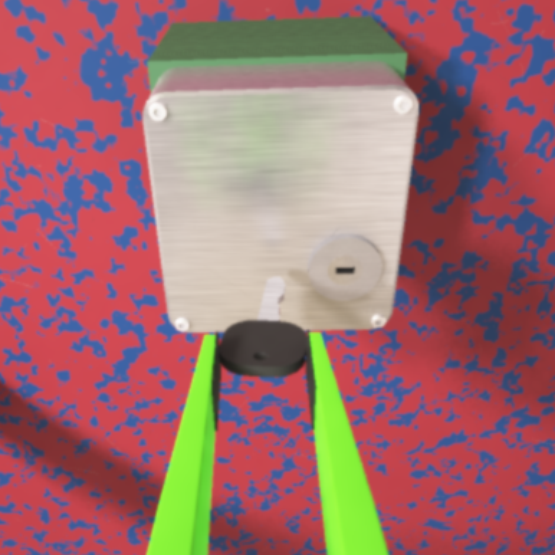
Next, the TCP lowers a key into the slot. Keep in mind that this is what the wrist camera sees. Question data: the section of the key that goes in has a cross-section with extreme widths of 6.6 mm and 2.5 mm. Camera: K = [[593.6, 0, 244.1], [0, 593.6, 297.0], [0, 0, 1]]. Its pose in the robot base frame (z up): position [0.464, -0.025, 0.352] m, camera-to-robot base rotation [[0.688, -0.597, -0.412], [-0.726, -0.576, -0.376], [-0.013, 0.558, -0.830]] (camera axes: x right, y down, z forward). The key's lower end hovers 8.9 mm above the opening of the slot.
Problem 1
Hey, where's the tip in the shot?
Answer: (277, 279)

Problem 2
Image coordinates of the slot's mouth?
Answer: (345, 270)

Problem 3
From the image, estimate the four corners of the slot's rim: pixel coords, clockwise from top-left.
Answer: (335, 267), (355, 266), (354, 273), (335, 273)

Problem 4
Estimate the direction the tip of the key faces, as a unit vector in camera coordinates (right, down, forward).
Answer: [0.14, -0.47, 0.87]

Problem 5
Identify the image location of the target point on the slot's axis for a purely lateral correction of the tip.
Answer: (348, 283)

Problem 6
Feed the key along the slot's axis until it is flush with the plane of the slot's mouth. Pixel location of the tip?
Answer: (276, 266)

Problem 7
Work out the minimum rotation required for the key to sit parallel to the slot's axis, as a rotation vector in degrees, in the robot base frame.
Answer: [9, 1, 0]

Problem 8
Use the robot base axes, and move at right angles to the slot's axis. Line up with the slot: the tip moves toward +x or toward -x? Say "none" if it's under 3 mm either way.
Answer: +x

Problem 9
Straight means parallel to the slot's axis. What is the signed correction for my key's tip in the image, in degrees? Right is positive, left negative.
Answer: -6°

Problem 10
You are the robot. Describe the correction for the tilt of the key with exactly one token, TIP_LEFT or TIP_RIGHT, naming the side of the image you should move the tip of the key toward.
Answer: TIP_LEFT

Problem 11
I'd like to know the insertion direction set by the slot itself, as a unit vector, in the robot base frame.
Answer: [0.00, 0.00, -1.00]

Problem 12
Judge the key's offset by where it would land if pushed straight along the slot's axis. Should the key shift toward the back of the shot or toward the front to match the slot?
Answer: Toward the back

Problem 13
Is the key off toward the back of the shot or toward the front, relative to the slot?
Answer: Toward the front

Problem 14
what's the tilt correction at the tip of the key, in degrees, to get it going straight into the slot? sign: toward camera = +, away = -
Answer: +7°

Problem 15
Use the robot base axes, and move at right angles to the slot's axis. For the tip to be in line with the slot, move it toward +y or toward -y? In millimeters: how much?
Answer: -y, 18.9 mm
